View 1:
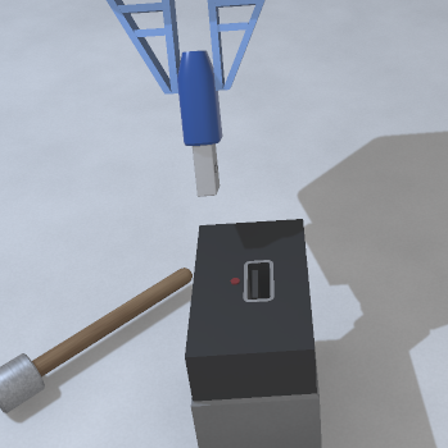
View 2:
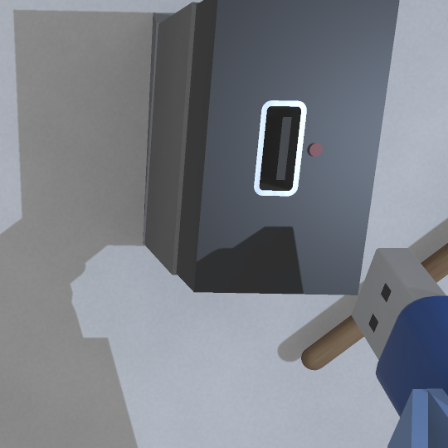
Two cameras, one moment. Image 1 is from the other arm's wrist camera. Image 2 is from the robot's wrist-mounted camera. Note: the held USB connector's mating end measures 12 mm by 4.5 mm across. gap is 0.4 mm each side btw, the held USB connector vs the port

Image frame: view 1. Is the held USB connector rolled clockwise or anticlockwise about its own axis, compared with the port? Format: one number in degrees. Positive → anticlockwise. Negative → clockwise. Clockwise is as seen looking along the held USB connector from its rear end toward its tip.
1
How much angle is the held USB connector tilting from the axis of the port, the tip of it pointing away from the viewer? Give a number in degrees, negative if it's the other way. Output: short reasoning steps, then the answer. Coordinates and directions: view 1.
If it were straight, the held USB connector would be seen about 57° from end-on
It's seen about 80° from end-on
Its rear end leans 80 - 57 = 23° away from the viewer, so its tip points toward the viewer
Final answer: -23
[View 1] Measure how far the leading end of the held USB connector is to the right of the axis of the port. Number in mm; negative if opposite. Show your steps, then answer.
Tip at (209, 191), port at (258, 280)
Gap along the axis ≈ 13.7 mm
Pushed straight in, it lands at (215, 237)
Its miss has a component of 38.2 px to the left
Scale that way ≈ 4.2 px/mm
Offset = 38.2 / 4.2 = 9.1 mm
Final answer: -9.1
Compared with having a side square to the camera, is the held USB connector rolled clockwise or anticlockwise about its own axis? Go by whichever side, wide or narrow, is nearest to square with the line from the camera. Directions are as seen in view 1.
clockwise
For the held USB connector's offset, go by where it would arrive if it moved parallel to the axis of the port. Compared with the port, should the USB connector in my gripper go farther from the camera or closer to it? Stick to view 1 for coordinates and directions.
It should go closer to the camera.
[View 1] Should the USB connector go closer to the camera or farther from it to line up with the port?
Closer
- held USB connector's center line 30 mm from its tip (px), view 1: (196, 65)
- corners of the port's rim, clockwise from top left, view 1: (247, 263), (269, 262), (270, 298), (247, 300)
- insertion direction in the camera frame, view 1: [0.05, 0.84, 0.54]
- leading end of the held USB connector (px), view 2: (378, 282)
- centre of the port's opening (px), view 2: (279, 149)
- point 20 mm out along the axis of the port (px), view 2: (337, 157)
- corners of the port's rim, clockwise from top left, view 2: (267, 105), (301, 106), (292, 190), (258, 190)
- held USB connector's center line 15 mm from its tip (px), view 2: (429, 355)
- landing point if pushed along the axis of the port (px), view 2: (335, 261)
